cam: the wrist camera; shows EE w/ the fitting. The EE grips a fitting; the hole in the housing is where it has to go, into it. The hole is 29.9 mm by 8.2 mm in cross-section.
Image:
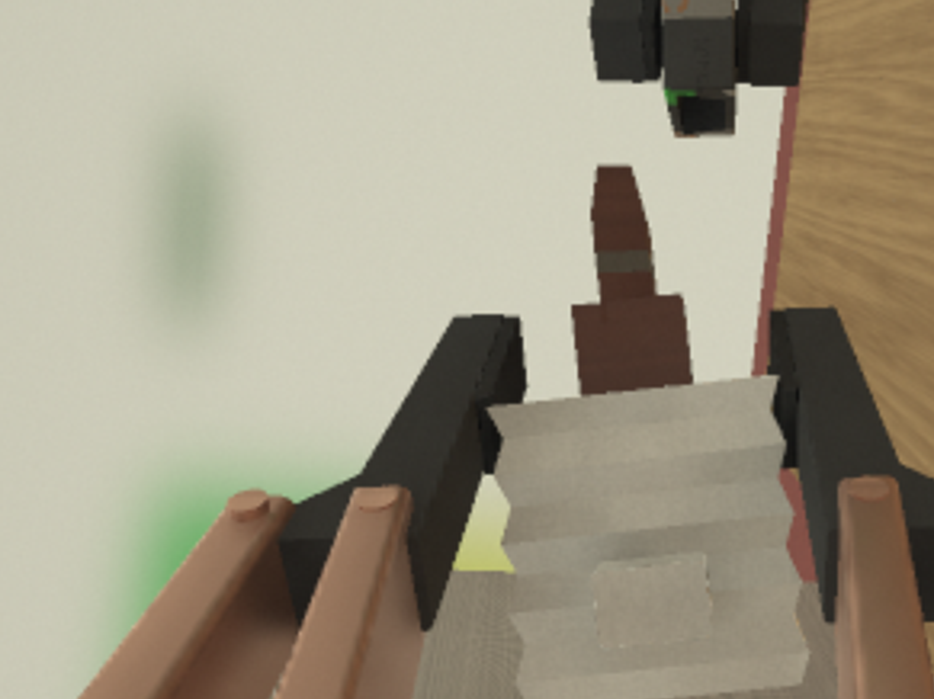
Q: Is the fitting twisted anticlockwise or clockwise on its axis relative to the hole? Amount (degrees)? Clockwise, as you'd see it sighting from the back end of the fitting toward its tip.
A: Clockwise, 2°

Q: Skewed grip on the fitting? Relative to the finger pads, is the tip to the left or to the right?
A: Left

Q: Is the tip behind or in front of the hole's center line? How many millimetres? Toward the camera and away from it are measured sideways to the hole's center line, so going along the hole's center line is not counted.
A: Hard to tell from this view: somewhere between 16.0 mm in front and 6.0 mm in front. I'd look again from closer, or from another side.

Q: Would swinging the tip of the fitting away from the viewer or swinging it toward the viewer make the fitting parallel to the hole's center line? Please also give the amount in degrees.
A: 0°

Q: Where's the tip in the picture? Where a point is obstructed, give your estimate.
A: (618, 175)

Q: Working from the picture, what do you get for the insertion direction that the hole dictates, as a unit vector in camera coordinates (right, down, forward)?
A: [-0.02, -1.00, 0.03]

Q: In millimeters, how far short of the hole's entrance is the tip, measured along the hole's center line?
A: 12.8 mm

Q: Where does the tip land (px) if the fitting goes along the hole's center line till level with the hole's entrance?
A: (616, 98)
